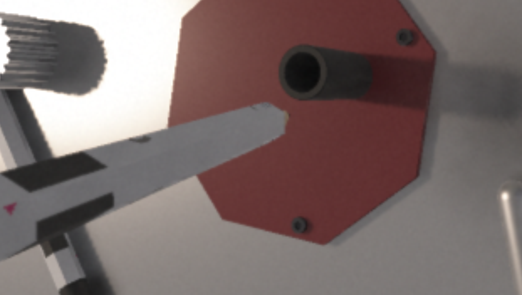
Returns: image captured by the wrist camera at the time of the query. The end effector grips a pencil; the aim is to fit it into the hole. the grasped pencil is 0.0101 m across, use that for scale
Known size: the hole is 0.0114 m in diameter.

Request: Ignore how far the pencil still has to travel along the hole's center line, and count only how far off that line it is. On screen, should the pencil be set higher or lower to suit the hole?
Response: higher
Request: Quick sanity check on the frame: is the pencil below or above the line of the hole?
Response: Below
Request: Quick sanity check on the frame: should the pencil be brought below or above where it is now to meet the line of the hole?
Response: Above
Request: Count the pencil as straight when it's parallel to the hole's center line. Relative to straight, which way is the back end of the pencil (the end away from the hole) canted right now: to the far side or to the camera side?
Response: Camera side
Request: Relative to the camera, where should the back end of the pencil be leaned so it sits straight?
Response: Away from the camera
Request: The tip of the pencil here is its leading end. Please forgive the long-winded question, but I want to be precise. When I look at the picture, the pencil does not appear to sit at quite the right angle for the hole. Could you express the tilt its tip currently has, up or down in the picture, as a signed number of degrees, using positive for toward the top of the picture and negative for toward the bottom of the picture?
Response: +5°
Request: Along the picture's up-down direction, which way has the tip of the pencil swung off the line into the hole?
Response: Upward
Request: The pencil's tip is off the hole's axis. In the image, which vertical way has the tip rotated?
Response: Up
